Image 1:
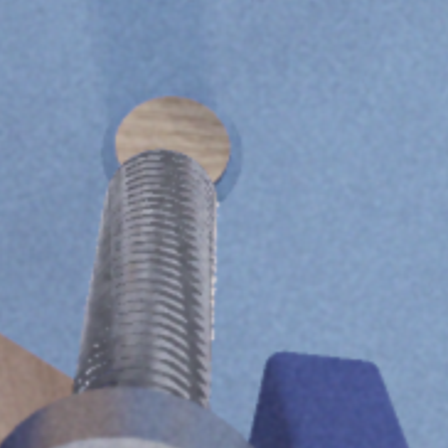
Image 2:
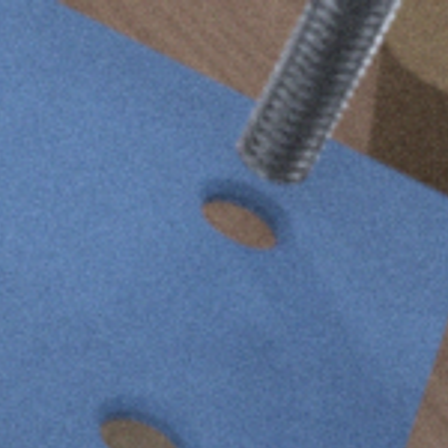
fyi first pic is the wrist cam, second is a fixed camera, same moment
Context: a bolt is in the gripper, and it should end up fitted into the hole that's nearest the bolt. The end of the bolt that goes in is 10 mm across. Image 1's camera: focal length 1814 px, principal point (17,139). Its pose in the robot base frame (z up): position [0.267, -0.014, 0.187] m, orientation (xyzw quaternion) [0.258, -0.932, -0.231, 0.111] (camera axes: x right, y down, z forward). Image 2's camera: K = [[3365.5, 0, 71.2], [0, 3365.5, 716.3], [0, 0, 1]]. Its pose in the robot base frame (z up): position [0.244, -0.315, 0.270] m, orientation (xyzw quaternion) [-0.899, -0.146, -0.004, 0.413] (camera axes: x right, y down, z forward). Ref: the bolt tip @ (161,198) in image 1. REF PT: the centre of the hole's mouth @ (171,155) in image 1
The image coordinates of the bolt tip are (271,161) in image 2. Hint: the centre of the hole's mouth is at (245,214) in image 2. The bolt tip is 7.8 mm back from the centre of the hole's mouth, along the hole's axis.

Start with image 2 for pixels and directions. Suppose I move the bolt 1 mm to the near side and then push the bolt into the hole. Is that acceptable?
Yes. It's already straight, so go ahead.
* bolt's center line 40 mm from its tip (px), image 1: (138,425)
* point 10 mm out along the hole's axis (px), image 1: (166,197)
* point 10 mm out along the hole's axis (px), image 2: (277,152)
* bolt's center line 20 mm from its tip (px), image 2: (337,34)
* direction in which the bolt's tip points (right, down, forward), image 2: [-0.35, 0.65, 0.68]
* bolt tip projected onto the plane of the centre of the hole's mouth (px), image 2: (246,209)
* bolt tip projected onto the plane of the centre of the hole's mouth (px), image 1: (165,164)
